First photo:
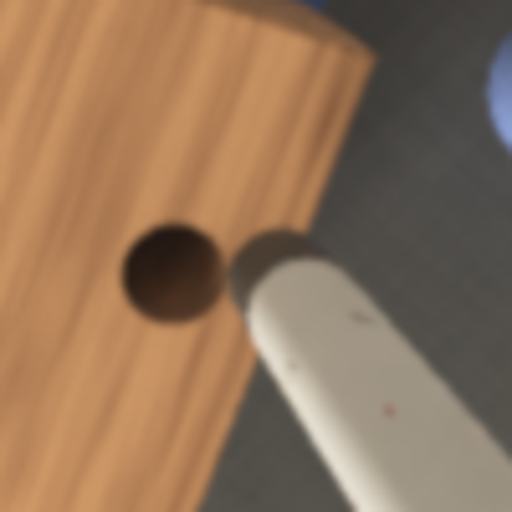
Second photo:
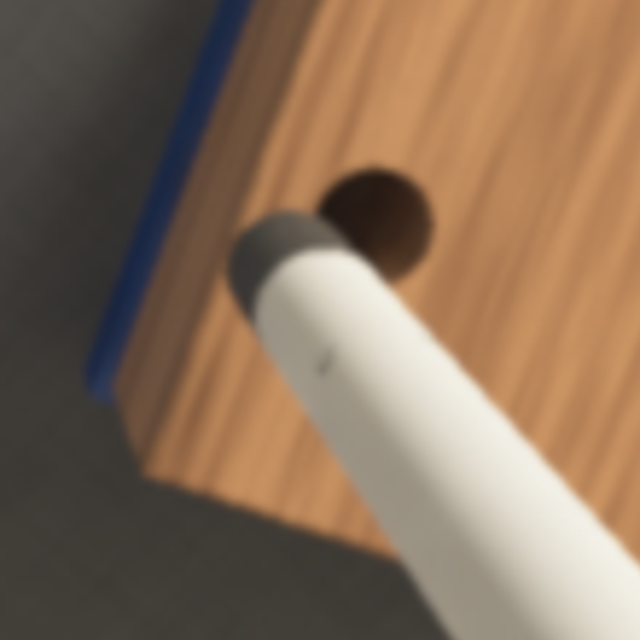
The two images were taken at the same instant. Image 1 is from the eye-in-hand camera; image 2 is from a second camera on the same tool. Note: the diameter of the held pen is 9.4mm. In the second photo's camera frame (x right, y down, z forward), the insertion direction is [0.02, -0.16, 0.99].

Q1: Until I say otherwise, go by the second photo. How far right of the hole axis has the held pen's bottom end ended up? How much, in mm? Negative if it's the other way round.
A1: -8.2
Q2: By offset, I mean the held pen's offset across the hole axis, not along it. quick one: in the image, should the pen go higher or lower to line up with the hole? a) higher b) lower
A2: a
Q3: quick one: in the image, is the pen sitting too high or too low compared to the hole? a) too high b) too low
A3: b
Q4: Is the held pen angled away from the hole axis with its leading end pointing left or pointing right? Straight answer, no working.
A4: Left
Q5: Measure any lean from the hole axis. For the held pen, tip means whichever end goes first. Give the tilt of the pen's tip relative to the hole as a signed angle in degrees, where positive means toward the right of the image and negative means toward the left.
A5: -2.0°
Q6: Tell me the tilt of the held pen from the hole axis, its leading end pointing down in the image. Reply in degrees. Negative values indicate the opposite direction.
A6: -3.1
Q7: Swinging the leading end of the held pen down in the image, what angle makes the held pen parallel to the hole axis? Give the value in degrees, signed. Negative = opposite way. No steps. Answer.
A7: +3.1
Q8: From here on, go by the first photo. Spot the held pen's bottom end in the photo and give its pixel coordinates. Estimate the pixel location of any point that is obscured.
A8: [278, 277]
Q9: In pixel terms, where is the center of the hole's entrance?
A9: [173, 274]
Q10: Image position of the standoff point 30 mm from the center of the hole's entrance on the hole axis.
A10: [228, 375]
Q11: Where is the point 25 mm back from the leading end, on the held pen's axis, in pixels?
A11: [328, 346]
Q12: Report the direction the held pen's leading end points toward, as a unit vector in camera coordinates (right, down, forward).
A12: [0.05, -0.11, 0.99]
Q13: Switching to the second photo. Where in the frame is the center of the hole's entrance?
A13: [373, 227]
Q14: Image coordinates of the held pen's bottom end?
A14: [283, 266]
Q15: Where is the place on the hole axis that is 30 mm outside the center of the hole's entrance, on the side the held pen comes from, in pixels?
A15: [454, 302]
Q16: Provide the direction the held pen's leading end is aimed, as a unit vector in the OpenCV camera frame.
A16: [-0.02, -0.22, 0.98]
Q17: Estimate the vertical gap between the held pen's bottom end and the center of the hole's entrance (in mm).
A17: 7.4
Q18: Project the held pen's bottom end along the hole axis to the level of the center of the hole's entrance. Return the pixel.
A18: [269, 249]
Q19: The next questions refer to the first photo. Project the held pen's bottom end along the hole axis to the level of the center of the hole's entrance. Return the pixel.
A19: [263, 256]
